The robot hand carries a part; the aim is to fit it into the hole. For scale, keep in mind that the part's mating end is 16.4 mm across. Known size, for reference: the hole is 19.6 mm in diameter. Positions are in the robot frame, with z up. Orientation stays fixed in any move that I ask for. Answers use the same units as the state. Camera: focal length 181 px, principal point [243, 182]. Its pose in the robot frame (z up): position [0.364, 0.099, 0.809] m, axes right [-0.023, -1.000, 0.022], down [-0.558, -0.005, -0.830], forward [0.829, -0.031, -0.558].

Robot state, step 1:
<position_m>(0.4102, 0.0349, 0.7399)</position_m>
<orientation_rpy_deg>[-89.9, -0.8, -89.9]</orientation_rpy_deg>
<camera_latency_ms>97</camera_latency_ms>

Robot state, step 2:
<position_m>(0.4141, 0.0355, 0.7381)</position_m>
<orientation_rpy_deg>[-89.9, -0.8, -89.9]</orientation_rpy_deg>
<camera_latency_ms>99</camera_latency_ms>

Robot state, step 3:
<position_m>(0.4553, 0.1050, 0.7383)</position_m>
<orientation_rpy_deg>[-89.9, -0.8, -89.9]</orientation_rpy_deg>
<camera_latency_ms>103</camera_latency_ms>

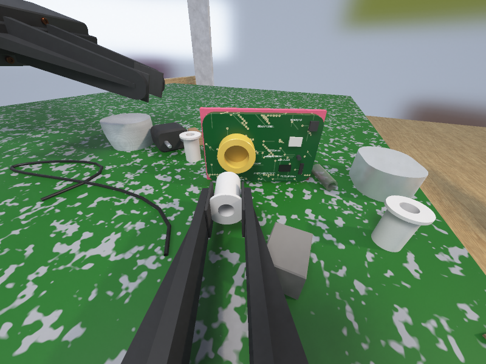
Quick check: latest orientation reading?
[-89.9, -0.8, -89.9]

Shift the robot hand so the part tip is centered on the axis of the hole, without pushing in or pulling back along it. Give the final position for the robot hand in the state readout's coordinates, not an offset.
(0.4553, 0.0996, 0.7451)
